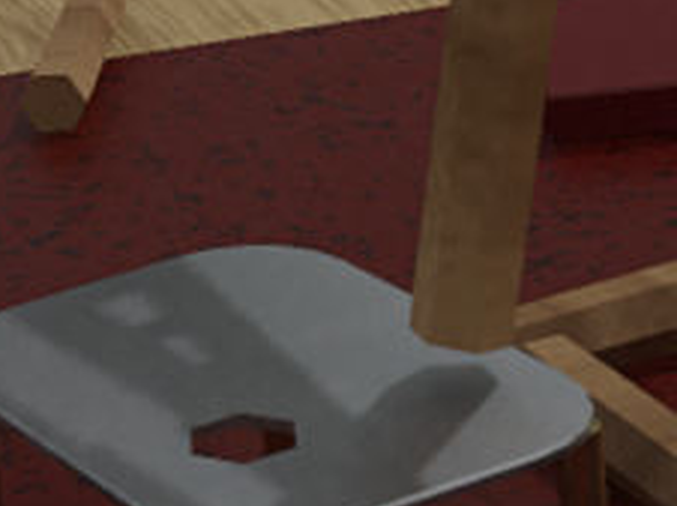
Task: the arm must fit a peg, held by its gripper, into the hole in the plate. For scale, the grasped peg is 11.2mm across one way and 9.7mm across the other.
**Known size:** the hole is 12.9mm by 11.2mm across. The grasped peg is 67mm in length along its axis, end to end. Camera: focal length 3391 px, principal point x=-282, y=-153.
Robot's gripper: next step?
Swing the peg's top 12° left and 5° towards the camera, pivoting on its lower end. Roll it 16° clockwise, as seen from its top. Shift the peg 24 mm left and 13 mm towards the camera. Then slide it straight in.
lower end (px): x=459, y=337
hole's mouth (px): x=242, y=438
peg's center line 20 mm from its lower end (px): x=482, y=160
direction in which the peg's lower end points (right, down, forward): [-0.08, 0.98, 0.19]
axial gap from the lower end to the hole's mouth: 4 mm
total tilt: 13°
